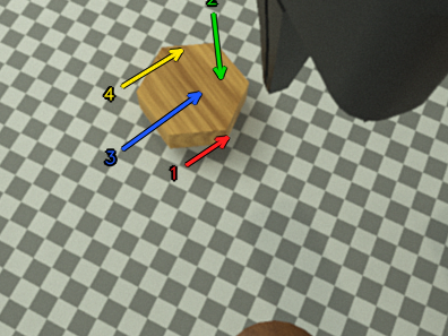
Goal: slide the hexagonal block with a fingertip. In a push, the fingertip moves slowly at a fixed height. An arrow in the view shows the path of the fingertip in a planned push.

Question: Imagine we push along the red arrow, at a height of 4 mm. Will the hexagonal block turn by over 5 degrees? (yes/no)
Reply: yes
